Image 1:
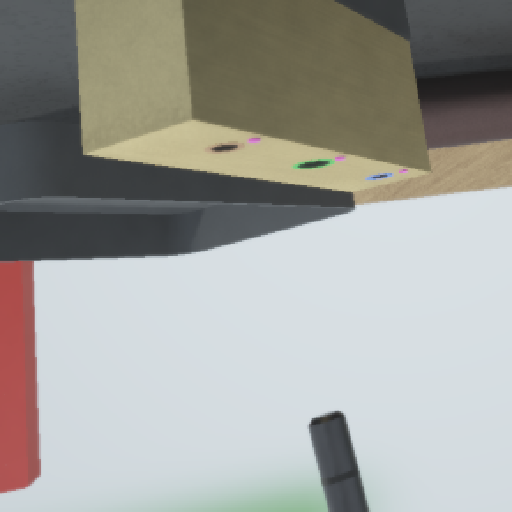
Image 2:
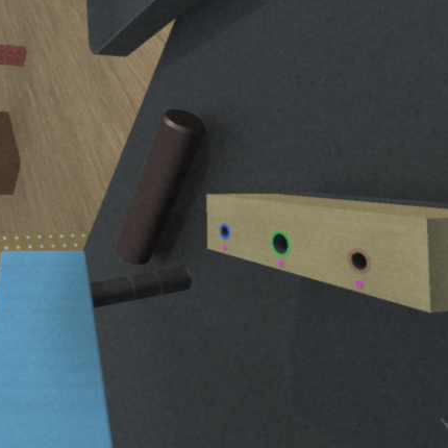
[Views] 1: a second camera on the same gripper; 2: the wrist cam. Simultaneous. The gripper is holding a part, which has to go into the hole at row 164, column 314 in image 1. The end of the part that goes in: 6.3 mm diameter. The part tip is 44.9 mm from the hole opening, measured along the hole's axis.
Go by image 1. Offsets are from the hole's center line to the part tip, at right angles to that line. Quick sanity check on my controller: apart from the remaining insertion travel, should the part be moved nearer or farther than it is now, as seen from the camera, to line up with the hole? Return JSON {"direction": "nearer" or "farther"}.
{"direction": "farther"}

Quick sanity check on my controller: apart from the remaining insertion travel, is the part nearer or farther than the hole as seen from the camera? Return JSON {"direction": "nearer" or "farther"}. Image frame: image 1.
{"direction": "nearer"}
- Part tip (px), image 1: (325, 414)
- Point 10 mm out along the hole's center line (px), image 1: (320, 214)
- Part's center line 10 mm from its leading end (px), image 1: (341, 478)
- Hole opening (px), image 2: (280, 243)
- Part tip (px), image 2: (187, 277)
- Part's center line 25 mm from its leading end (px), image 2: (100, 293)
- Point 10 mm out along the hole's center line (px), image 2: (254, 244)
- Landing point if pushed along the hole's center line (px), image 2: (319, 268)
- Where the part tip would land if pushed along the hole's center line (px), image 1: (291, 150)

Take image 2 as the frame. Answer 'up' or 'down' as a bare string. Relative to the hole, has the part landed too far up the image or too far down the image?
down

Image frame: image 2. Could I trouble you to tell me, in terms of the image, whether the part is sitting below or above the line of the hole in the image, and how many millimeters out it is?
Below, 8.1 mm
